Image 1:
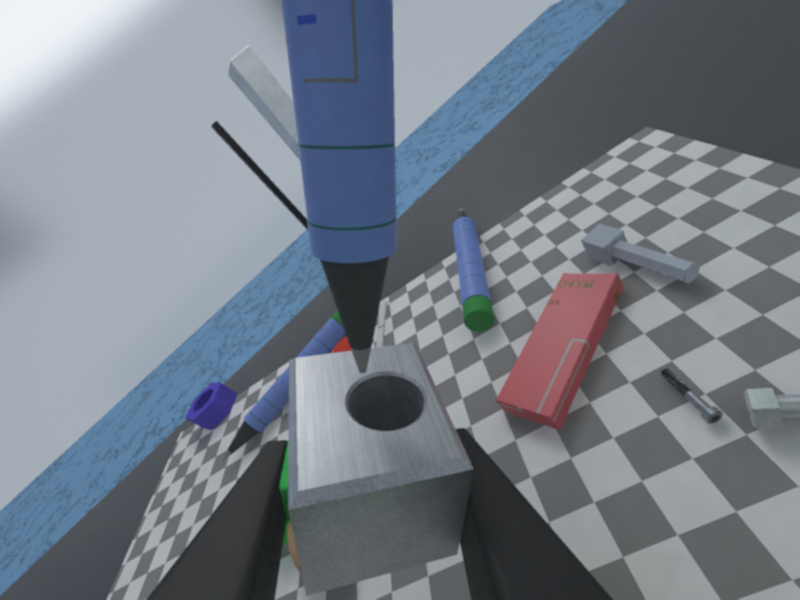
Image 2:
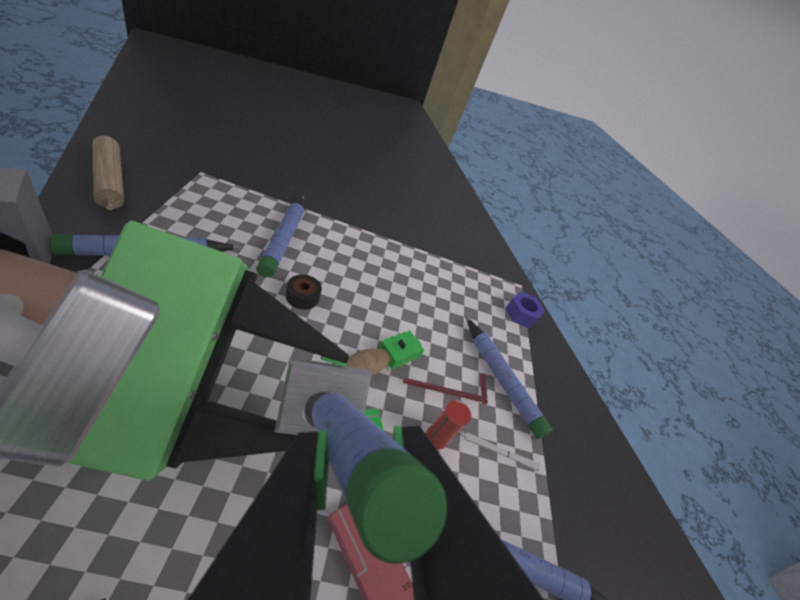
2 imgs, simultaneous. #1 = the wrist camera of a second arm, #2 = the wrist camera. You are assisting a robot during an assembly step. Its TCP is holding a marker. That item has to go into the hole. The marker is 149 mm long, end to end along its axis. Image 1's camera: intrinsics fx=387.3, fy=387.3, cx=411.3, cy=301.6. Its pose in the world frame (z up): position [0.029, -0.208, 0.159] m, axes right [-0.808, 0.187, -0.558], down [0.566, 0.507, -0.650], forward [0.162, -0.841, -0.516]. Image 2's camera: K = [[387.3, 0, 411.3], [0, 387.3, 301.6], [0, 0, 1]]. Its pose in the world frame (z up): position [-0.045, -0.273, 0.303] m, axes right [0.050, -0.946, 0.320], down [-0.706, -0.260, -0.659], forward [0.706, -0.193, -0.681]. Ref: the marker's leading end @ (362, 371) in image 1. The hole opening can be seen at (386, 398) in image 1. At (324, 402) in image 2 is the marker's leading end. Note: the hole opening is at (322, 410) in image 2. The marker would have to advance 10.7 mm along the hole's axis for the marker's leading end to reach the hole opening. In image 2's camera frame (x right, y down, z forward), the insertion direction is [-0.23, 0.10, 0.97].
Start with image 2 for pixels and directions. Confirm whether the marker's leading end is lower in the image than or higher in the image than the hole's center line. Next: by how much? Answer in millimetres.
6 mm higher

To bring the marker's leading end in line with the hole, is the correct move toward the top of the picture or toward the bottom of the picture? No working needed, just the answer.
Down

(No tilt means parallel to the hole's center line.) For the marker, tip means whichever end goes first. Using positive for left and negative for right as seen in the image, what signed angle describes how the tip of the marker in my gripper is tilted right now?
5°

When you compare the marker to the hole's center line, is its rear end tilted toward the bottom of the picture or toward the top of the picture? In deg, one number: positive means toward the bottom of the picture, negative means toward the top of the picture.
0

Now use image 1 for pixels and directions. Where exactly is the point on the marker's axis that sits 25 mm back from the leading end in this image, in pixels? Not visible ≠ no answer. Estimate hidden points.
(356, 279)

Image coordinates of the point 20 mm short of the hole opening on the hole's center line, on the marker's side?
(387, 338)

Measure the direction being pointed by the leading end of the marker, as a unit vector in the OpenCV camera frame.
[0.00, 0.90, 0.43]

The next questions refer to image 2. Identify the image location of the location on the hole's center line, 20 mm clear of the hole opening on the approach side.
(322, 417)

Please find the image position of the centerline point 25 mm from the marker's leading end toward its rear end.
(329, 410)

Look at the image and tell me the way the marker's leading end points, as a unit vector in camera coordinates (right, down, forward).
[-0.32, 0.10, 0.94]

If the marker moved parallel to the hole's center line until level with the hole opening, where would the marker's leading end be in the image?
(324, 399)

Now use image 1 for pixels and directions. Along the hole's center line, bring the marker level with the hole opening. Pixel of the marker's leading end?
(363, 402)

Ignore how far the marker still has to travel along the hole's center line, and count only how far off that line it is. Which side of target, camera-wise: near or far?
Near.

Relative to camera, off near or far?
Near
